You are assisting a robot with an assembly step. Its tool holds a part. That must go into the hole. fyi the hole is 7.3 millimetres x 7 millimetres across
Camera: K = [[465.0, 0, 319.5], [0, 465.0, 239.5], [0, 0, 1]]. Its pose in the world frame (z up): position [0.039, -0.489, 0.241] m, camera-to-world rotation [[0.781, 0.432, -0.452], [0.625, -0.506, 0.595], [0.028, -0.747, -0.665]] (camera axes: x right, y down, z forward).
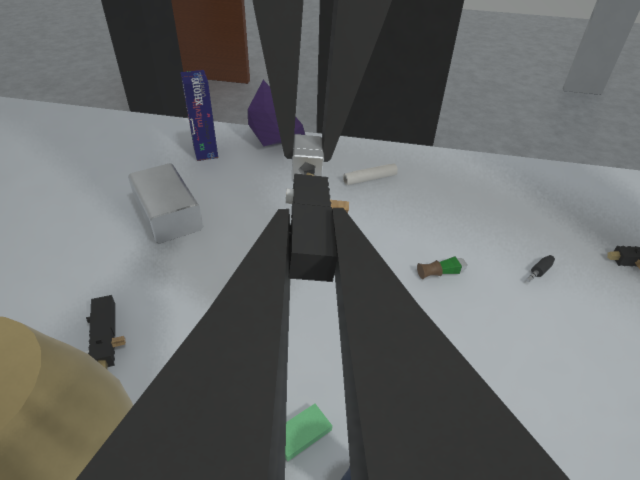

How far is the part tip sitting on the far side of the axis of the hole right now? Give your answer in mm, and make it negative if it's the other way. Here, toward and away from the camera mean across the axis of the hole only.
1.7
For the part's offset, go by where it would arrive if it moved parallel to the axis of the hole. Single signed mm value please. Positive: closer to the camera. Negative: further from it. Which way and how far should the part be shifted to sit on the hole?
1.7
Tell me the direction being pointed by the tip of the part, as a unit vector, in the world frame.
[-0.64, 0.75, -0.15]
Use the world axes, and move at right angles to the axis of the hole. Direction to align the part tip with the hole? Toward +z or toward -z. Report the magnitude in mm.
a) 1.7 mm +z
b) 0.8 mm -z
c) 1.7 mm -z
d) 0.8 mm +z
a
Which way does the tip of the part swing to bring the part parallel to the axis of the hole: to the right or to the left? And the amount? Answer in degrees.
0°
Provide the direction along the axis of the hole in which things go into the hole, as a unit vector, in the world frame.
[-0.64, 0.75, -0.15]
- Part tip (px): [309, 180]
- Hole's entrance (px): [307, 170]
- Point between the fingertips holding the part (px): [311, 226]
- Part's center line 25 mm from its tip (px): [310, 210]
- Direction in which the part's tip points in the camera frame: [-0.03, -0.55, 0.84]
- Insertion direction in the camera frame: [-0.03, -0.55, 0.84]
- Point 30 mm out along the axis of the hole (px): [308, 205]
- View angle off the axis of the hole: 25°
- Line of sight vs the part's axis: 26°
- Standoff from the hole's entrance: 5.7 mm
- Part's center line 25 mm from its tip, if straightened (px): [310, 210]
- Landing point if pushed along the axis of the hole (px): [309, 174]
